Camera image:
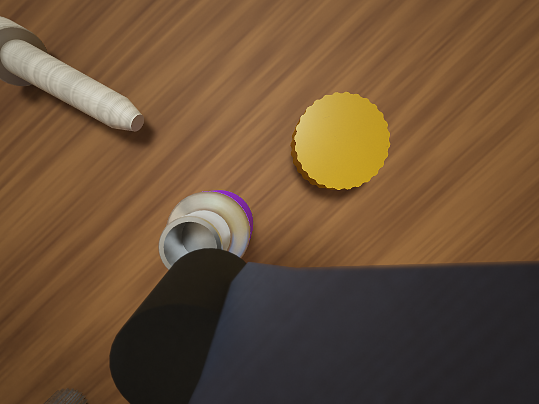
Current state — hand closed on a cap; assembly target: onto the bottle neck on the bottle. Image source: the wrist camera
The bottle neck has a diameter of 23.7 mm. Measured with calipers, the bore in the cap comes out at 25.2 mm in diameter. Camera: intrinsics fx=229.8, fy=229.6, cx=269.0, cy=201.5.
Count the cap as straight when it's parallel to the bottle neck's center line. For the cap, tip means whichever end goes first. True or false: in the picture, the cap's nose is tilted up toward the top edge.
True
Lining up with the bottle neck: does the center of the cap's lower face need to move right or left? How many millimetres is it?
left, 11 mm
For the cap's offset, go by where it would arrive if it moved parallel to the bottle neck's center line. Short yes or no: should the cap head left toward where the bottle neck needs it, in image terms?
Yes
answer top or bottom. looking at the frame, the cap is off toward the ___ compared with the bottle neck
bottom
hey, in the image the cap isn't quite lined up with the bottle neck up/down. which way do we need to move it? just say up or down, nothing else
up
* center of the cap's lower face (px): (212, 291)
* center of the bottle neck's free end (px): (190, 248)
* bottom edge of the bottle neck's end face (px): (191, 278)
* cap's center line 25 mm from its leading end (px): (183, 366)
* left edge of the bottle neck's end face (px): (159, 248)
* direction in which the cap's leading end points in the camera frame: [-0.02, -0.21, 0.98]
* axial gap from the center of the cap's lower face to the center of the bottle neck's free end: 16 mm
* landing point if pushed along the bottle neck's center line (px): (222, 271)
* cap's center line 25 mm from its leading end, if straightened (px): (182, 350)
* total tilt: 8°
